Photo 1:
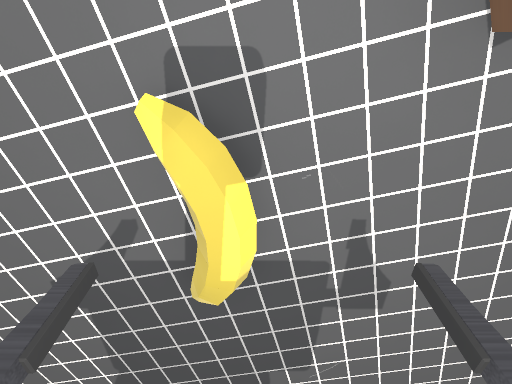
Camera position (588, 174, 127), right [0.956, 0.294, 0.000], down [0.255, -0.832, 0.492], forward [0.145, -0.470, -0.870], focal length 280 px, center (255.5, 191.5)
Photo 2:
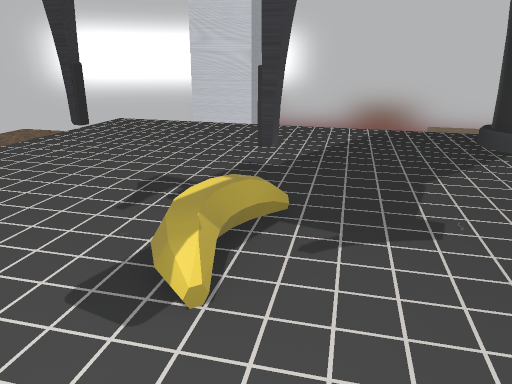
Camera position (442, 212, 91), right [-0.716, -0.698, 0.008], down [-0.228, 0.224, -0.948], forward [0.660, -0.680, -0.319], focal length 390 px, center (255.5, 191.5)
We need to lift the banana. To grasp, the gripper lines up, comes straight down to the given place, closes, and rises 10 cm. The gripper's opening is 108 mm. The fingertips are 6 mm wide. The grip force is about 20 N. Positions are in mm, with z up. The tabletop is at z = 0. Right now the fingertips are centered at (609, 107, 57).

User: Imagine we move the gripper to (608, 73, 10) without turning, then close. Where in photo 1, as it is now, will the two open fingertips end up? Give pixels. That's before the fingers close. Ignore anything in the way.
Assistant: (136, 249) and (333, 249)

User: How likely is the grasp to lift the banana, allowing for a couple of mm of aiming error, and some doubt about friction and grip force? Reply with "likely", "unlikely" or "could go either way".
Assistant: likely

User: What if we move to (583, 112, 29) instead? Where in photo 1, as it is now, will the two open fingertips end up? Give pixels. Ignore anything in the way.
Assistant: (66, 196) and (331, 196)

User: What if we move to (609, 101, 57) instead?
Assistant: (96, 281) and (402, 281)

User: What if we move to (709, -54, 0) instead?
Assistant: (248, 380) and (377, 380)

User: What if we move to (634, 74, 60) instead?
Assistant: (156, 347) and (426, 347)
